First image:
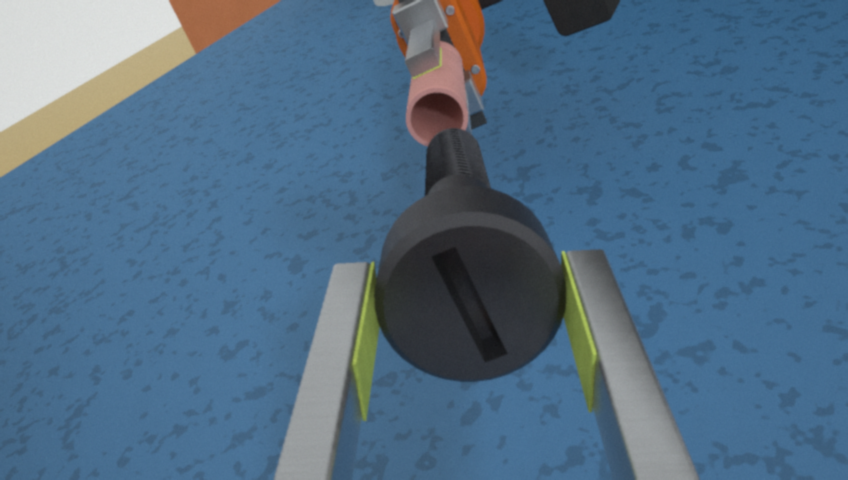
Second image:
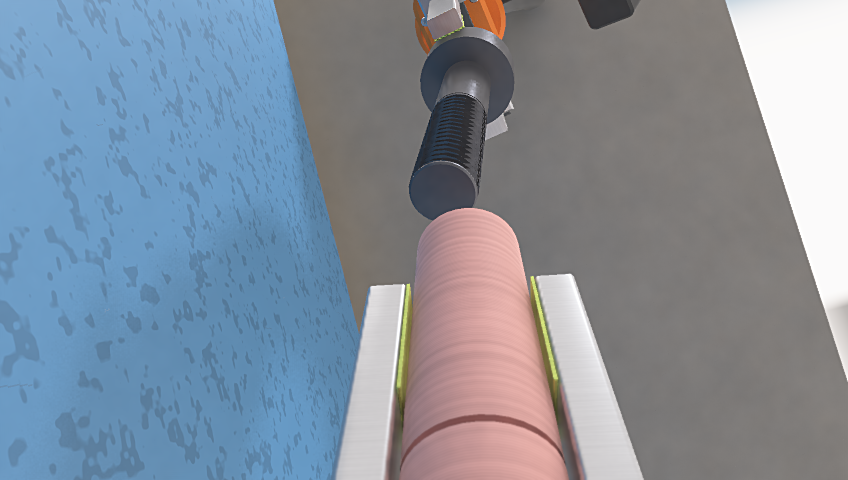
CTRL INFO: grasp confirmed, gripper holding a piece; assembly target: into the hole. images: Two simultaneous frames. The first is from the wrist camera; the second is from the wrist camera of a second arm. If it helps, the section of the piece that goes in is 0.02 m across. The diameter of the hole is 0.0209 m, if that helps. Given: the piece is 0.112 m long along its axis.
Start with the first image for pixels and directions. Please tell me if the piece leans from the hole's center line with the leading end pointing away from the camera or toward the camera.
Away
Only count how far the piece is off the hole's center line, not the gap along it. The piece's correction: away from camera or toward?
Toward the camera.
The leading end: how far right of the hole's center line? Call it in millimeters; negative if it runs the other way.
6
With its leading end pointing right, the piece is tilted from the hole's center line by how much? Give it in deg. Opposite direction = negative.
-1
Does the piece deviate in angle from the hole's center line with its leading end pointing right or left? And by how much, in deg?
Left, 1°
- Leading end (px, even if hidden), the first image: (453, 154)
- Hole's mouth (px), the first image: (436, 118)
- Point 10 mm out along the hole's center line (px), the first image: (436, 127)
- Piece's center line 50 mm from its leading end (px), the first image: (458, 201)
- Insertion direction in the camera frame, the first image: [0.02, -0.50, 0.87]
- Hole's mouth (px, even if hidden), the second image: (467, 254)
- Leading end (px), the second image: (442, 193)
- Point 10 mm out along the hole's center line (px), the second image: (466, 234)
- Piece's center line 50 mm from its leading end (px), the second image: (457, 125)
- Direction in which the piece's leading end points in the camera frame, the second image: [-0.13, 0.53, -0.84]
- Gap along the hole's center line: 28 mm
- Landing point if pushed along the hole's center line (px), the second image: (442, 241)
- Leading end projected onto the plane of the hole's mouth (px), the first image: (452, 127)
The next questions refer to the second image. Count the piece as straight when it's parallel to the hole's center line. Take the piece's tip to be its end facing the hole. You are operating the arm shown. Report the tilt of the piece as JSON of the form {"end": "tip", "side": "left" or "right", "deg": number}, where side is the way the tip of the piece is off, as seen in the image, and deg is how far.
{"end": "tip", "side": "left", "deg": 6}
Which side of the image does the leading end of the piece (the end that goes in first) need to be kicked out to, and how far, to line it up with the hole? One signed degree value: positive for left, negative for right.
-6°
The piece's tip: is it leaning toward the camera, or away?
away
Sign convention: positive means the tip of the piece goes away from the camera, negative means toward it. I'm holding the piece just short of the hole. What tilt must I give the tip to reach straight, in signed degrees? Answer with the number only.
-4
